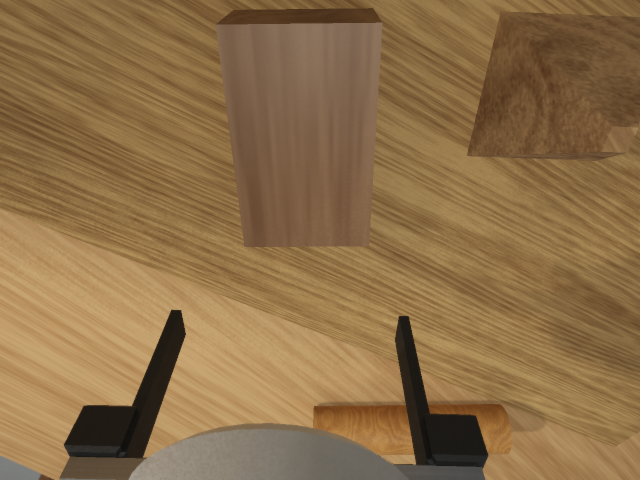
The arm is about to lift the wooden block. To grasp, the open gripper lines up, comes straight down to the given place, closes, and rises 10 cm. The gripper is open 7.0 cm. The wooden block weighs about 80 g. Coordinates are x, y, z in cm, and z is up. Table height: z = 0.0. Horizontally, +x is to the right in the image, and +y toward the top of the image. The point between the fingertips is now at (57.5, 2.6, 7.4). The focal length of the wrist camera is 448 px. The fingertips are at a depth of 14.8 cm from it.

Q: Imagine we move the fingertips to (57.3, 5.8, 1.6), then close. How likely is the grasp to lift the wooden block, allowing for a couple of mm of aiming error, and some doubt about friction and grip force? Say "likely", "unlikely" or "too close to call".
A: likely

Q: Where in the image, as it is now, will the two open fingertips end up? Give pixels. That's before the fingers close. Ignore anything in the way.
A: (203, 158) and (380, 163)

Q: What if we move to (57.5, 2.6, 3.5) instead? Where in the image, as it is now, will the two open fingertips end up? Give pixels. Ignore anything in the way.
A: (209, 251) and (383, 256)

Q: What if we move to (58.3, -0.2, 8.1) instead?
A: (214, 393) and (413, 398)

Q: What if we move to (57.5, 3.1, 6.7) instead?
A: (187, 295) and (395, 301)

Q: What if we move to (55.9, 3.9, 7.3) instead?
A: (127, 287) and (350, 294)

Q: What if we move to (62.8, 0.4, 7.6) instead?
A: (343, 372) and (542, 377)

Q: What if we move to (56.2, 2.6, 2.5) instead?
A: (182, 238) and (349, 242)
